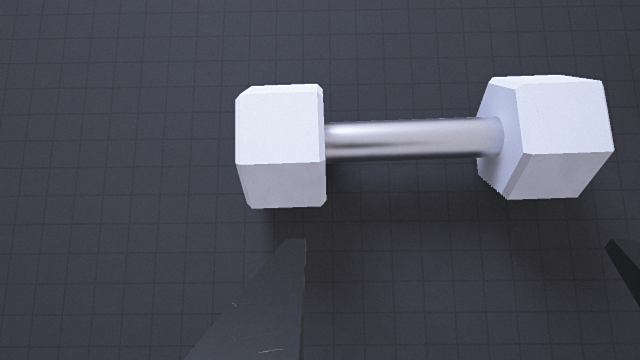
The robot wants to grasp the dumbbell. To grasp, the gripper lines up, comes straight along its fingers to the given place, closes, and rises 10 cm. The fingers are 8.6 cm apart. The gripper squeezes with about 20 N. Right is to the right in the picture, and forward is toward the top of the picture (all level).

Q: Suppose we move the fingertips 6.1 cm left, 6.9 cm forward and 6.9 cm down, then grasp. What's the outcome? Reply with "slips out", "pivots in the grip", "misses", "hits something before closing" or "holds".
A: misses

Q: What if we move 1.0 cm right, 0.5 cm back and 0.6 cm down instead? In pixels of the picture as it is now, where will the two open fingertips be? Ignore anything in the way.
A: [341, 258] and [629, 259]

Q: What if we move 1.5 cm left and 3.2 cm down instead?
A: [268, 244] and [502, 244]

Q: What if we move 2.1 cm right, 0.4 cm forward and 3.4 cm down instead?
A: [366, 232] and [597, 232]

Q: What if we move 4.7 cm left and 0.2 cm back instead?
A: [143, 249] and [442, 250]
